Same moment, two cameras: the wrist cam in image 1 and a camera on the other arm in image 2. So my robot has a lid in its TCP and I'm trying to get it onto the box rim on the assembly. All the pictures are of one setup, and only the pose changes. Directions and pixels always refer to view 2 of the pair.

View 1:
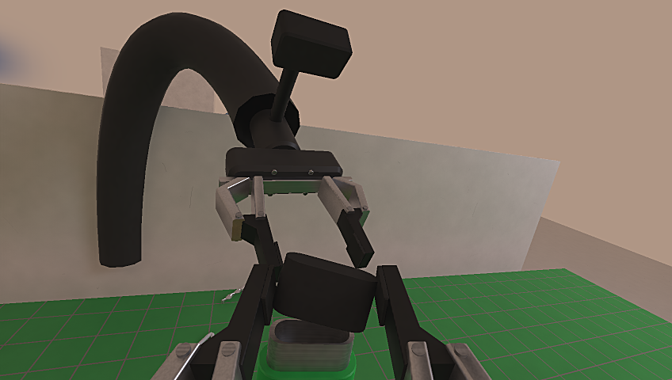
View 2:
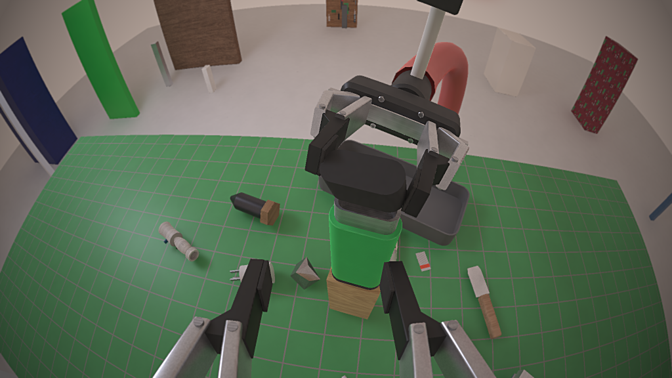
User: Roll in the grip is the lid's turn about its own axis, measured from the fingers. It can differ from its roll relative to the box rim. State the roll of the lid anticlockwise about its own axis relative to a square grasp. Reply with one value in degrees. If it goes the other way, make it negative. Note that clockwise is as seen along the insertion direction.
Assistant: 4
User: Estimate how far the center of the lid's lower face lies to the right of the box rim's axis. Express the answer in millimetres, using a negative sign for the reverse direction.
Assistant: -1
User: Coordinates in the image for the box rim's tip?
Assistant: (367, 204)
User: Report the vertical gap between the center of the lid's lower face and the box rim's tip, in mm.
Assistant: 11 mm

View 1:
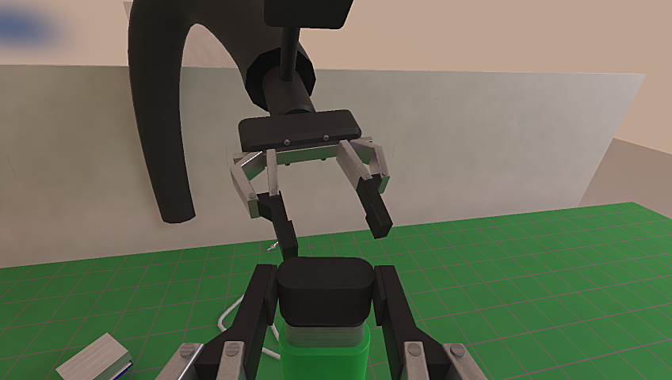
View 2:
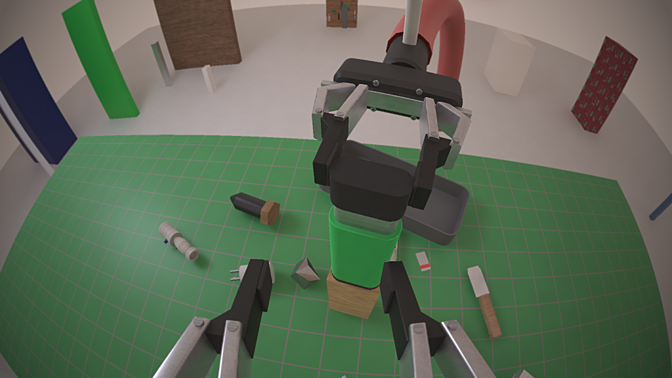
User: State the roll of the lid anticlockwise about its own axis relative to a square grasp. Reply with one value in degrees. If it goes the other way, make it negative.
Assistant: 0
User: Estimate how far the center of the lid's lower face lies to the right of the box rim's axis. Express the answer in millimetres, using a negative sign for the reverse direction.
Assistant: 0
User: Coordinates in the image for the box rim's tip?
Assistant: (367, 204)
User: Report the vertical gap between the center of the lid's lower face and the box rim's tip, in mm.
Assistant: 4 mm

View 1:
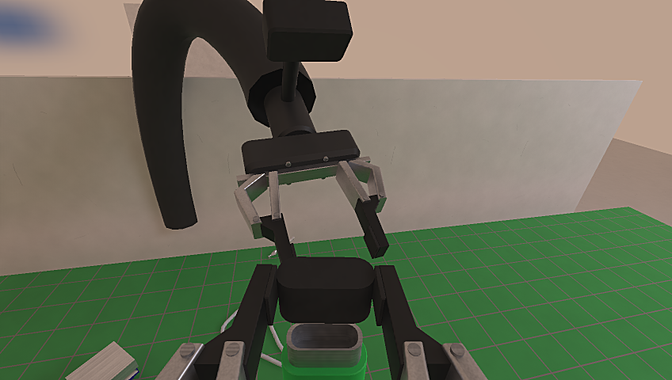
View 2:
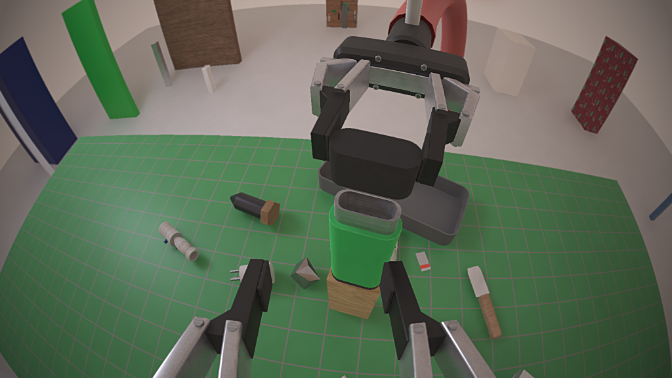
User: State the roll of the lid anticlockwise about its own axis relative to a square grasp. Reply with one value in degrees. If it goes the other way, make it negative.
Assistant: 0
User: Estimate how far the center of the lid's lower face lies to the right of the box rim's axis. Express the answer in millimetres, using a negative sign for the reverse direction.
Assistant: 0
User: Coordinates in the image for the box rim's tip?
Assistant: (367, 204)
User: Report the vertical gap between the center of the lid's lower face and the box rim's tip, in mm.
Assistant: 25 mm

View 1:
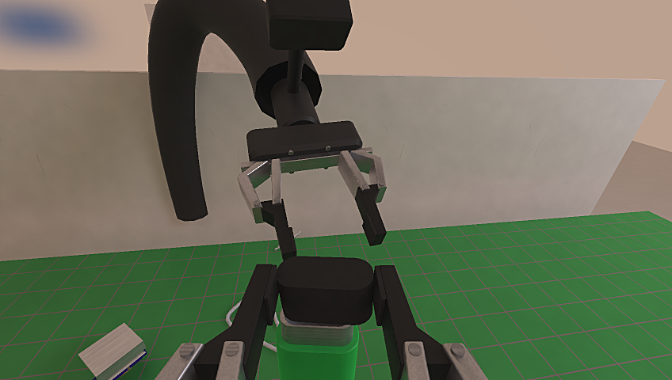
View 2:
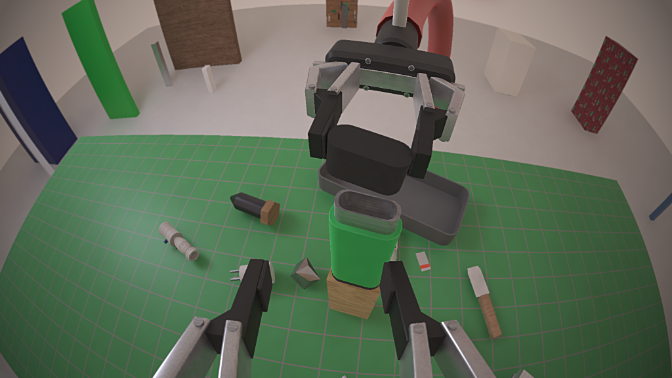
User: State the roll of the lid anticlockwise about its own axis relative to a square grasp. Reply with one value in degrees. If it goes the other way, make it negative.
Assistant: -7
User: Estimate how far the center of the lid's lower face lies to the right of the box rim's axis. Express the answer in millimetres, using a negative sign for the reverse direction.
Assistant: -5
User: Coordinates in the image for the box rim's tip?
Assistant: (367, 204)
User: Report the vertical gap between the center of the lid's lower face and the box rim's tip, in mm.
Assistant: 18 mm

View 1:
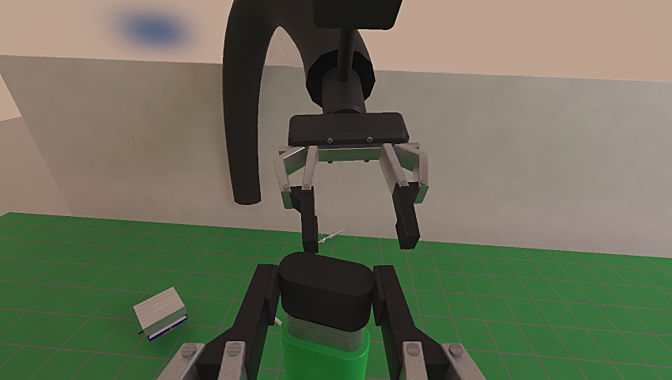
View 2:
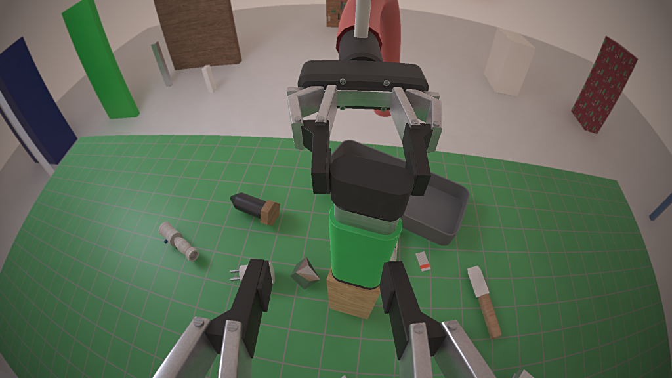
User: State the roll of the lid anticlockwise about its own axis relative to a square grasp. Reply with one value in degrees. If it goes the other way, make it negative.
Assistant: -16
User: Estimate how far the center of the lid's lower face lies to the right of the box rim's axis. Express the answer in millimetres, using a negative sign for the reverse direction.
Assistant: 0
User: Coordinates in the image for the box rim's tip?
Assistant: (367, 204)
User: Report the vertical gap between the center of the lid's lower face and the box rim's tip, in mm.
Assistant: 4 mm

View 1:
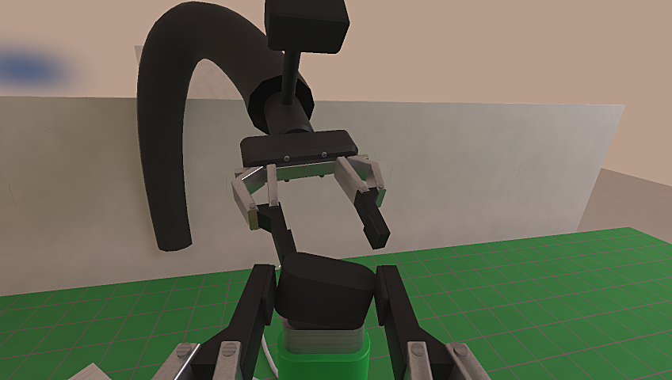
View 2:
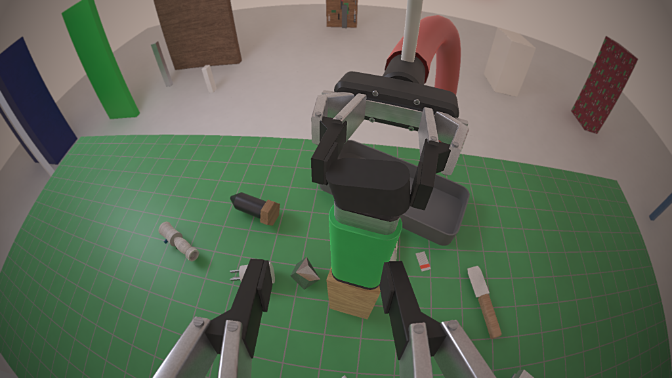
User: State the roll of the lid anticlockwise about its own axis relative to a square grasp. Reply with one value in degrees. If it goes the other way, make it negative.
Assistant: 0
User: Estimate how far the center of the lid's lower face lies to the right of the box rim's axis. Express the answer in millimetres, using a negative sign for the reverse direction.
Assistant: 2
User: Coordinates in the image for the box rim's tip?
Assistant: (367, 204)
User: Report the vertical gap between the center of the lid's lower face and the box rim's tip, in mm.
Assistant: 6 mm
